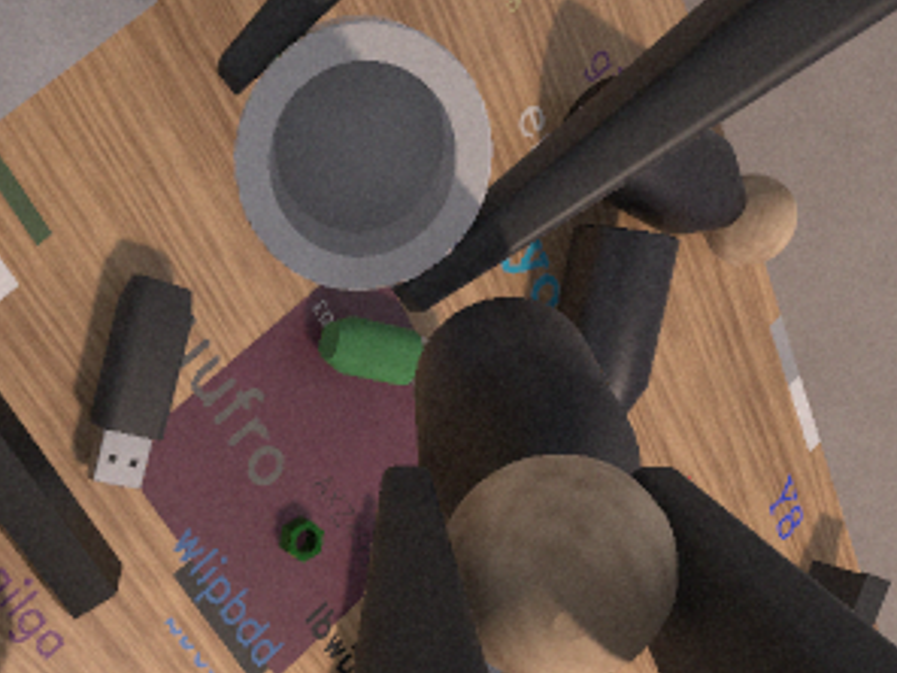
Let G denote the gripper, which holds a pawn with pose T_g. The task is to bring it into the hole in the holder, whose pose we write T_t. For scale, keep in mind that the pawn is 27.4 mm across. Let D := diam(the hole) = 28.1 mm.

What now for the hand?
Swing the pawn's back end 2 deg right, pivoting on its leading end. Shift the pawn 23 mm left and 32 mm toward the top of the picture. Then slide it straight in.
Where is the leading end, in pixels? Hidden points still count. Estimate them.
(502, 383)
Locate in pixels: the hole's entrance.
(362, 162)
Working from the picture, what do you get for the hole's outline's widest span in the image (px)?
198
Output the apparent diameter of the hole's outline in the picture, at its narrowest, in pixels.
186
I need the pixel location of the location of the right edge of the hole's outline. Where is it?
(456, 162)
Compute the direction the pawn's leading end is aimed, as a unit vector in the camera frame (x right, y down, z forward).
[0.10, -0.45, 0.89]
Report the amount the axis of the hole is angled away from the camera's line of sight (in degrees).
7
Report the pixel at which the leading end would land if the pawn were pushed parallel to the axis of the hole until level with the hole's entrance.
(496, 370)
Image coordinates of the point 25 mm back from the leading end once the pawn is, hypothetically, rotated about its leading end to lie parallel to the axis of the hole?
(526, 438)
